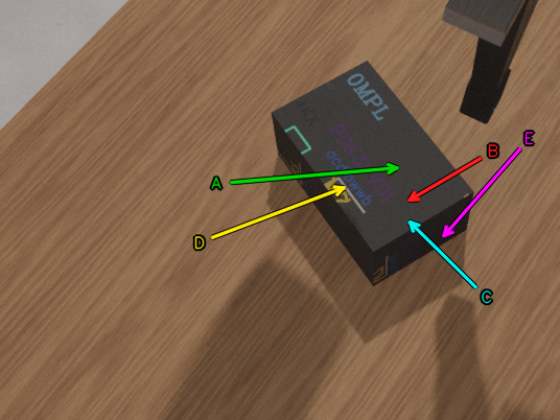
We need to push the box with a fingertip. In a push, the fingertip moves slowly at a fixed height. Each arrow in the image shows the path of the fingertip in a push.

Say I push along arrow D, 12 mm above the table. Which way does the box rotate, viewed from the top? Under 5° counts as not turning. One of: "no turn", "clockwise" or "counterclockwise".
no turn
